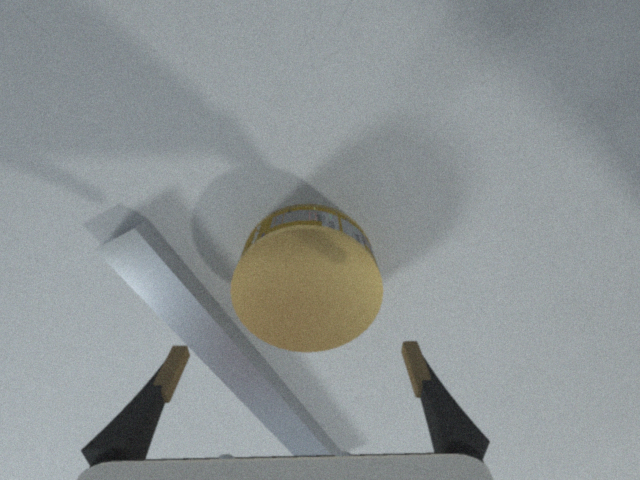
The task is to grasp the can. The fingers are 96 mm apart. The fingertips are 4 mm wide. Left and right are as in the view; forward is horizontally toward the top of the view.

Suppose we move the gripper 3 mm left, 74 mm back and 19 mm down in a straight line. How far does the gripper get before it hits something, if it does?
All the way
